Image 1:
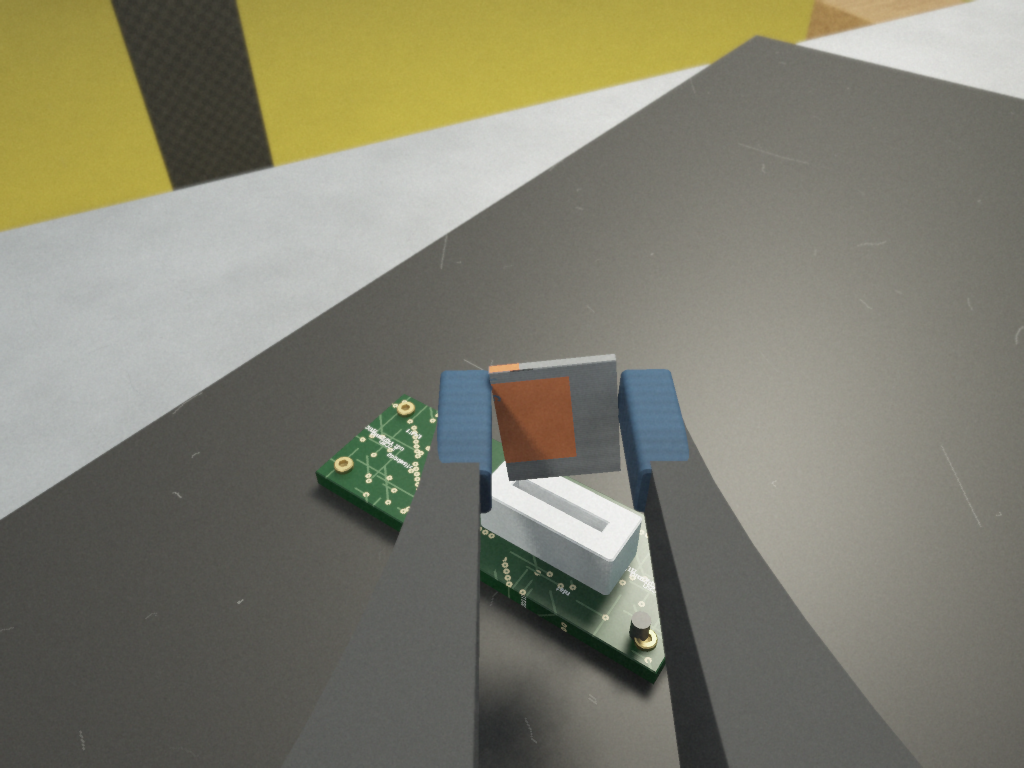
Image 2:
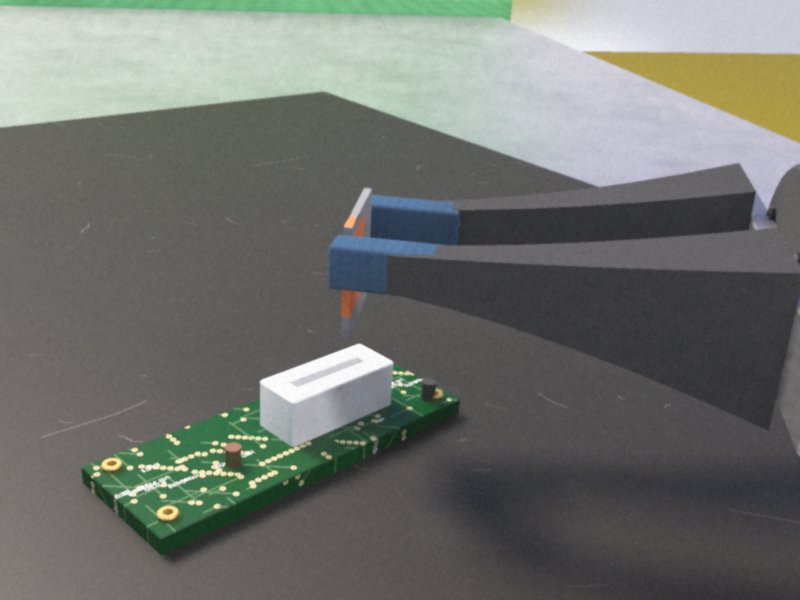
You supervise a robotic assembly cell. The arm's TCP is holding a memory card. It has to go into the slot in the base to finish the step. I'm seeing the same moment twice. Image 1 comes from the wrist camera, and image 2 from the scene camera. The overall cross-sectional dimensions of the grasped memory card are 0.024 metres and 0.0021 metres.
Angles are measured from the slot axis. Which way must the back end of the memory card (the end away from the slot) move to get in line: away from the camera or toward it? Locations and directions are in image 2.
Away from the camera
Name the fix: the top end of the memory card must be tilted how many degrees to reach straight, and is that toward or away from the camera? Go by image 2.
6 degrees away from the camera
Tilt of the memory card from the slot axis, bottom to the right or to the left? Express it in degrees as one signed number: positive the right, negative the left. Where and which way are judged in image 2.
1
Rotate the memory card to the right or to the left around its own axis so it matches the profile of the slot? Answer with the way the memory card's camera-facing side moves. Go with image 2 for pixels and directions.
Left
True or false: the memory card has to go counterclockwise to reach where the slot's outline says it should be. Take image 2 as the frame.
False.
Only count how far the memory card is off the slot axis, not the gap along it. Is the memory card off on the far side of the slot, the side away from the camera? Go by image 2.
No
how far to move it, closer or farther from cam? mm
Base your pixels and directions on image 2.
farther, 1.1 mm
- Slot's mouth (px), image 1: (559,503)
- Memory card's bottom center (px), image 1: (564,473)
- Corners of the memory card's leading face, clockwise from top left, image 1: (508,474), (619,464), (620,471), (509,481)
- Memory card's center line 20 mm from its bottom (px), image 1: (556,407)
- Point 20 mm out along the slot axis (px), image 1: (561,445)
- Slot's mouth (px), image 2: (328,371)
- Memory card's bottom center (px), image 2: (354,314)
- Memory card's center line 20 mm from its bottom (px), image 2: (357,248)
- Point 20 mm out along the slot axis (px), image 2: (331,305)
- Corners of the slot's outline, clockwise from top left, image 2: (290,382), (358,356), (365,360), (297,386)
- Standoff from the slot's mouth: 18.2 mm
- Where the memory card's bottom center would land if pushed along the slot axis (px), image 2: (351,374)
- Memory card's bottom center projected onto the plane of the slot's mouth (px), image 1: (561,525)
